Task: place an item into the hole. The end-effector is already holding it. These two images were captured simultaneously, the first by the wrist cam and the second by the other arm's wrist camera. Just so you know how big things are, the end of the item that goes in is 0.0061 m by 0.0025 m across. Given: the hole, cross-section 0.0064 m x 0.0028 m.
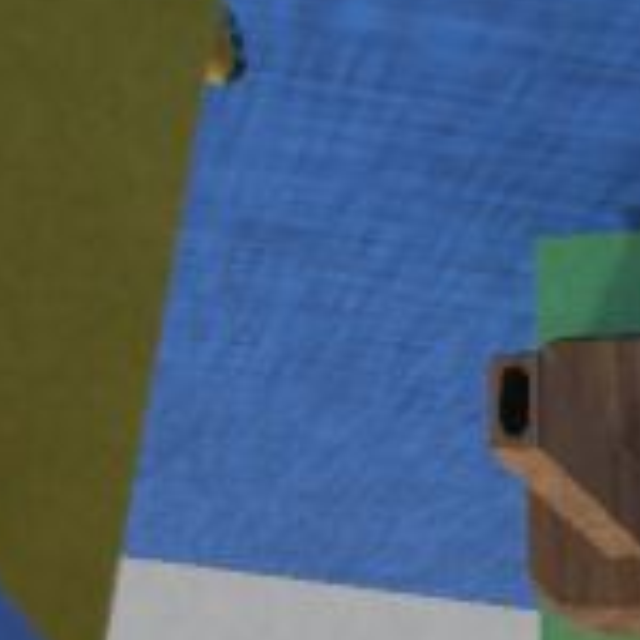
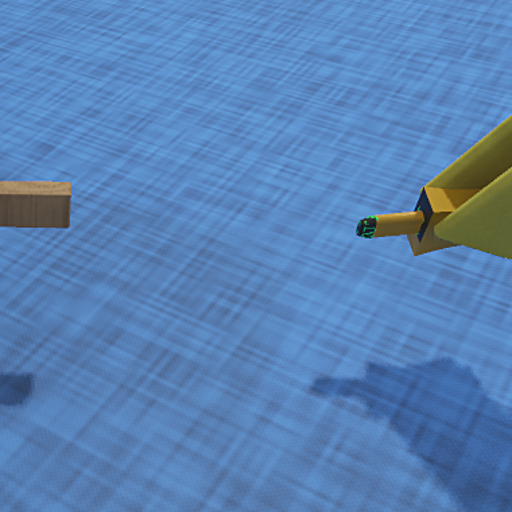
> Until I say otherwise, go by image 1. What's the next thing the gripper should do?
Swing the item's back end 3.1° right and 6.3° toward the top of the picture, pivoting on its tip. Turn it 13.9° clockwise, as seen from its back end. Shift the item 0.8 mm right and 5.9 mm toward the bottom of the picture. Then slide it straight in.
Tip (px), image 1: [233, 53]
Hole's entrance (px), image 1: [514, 400]
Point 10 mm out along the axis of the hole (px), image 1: [480, 367]
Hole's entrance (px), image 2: [70, 205]
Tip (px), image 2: [358, 228]
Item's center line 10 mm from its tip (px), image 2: [409, 223]
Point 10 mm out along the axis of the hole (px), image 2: [117, 205]
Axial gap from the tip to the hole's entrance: 60.7 mm
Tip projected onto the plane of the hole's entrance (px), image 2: [69, 223]
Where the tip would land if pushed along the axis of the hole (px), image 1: [501, 336]
